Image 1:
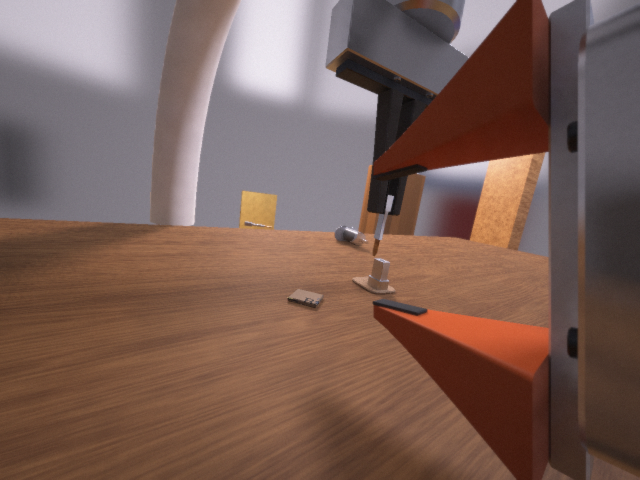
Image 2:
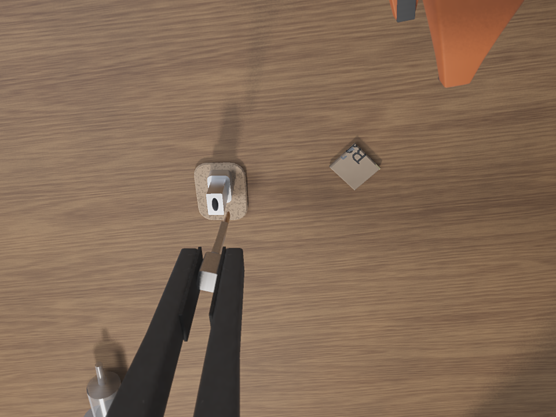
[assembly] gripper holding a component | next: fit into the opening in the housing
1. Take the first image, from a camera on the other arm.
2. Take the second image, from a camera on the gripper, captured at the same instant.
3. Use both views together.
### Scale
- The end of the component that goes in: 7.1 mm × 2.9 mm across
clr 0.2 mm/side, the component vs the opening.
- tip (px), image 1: (373, 255)
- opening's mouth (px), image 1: (382, 260)
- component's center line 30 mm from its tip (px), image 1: (381, 220)
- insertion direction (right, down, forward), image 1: [-0.14, 0.98, 0.17]
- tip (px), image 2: (228, 214)
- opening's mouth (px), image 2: (215, 204)
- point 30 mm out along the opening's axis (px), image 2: (204, 239)
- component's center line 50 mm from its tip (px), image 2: (207, 280)
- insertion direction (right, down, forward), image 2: [0.01, -0.51, 0.86]
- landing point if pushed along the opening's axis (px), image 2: (228, 211)
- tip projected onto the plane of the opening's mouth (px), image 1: (373, 259)
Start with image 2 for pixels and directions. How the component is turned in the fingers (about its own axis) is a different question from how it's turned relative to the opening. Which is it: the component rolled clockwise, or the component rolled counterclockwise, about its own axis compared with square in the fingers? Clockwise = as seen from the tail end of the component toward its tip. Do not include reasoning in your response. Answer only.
clockwise
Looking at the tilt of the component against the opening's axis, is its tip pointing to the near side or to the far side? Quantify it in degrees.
0°
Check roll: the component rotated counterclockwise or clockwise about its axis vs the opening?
clockwise
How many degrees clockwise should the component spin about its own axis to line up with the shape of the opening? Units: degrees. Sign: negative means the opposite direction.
-14
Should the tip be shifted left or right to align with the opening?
left
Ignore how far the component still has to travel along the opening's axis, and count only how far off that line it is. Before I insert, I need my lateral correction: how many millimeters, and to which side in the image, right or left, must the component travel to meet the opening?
7 mm, left
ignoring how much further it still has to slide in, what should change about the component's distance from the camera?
make it closer
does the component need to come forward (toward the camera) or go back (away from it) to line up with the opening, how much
forward, 2 mm
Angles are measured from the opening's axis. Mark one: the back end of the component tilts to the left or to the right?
left
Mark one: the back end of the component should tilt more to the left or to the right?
right
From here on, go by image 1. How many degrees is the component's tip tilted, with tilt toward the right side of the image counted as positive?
-2°
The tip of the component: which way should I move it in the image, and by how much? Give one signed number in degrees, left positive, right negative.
-2°
